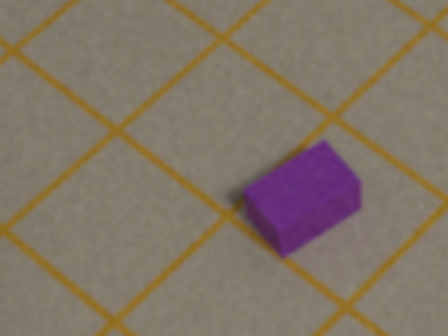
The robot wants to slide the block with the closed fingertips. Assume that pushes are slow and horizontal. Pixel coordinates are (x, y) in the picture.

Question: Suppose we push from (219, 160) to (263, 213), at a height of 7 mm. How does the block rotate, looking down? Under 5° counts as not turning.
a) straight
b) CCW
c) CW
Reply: b
